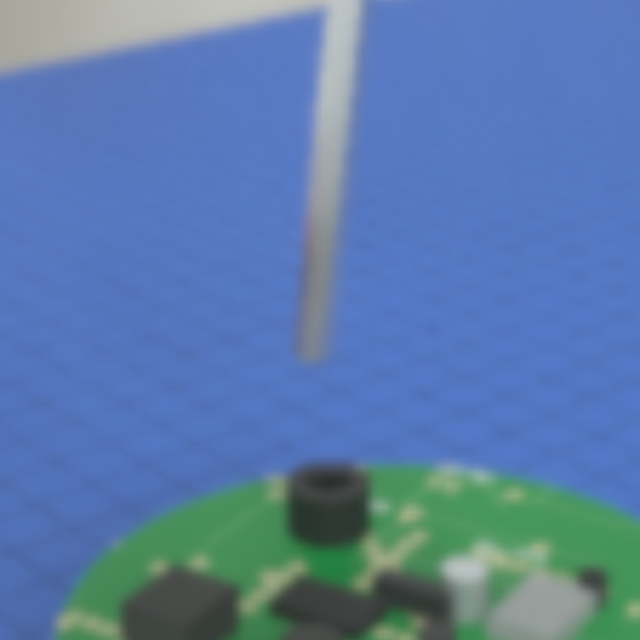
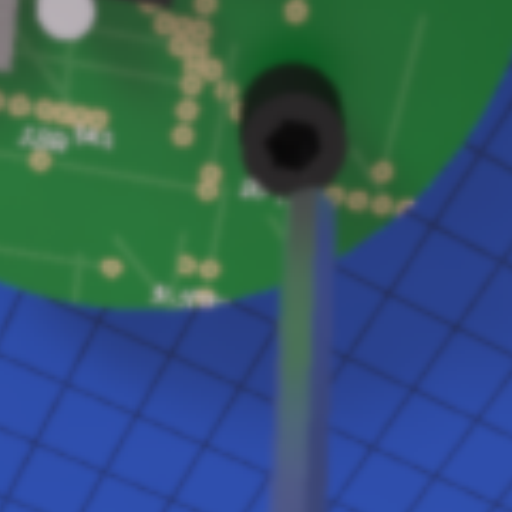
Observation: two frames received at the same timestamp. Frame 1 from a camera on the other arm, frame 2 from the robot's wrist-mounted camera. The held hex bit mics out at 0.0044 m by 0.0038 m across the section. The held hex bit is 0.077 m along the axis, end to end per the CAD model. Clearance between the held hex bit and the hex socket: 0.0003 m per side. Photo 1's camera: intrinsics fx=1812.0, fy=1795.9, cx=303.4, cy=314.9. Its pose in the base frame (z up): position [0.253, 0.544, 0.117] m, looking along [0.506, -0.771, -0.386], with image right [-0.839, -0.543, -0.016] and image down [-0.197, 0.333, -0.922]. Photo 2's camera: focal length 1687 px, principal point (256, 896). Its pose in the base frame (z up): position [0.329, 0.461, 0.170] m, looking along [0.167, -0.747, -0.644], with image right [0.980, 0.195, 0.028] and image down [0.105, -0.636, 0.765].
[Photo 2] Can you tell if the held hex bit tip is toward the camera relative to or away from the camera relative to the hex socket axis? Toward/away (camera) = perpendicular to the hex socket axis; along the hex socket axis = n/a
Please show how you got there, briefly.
Photo 2: leading end at (309, 207), hex socket at (293, 147)
Photo 1: leading end at (312, 358), hex socket at (328, 480)
Let g be the gap along the axis, d the offset away from photo 2's camera, and s the offset to the right in photo 2
s ≈ 0.9 mm
In photo 2 it looks 4.6 mm out along the axis: 0.44 g + 0.9 d - 0.01 s = 4.6
In photo 1 it looks 13.2 mm out along the axis: 0.88 g + 0.45 d + 0.12 s = 13.2
Solving: g = 16.3 mm, d = -2.9 mm
Answer: Toward
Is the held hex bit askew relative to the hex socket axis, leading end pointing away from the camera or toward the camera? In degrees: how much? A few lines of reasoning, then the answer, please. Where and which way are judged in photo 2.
If it were straight, the held hex bit would be seen about 28° from end-on
It's seen about 35° from end-on
Its back end leans 35 - 28 = 7° away from the camera, so its leading end points toward the camera
Answer: Toward, 7 degrees
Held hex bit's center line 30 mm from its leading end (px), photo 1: (341, 86)
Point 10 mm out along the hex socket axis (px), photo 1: (327, 400)
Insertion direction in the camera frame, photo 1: [0.02, 0.92, 0.39]
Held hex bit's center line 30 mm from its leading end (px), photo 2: (299, 463)
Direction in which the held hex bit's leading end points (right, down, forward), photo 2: [0.04, -0.84, 0.53]
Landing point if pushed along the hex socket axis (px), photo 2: (301, 115)
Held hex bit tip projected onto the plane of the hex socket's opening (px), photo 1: (314, 490)
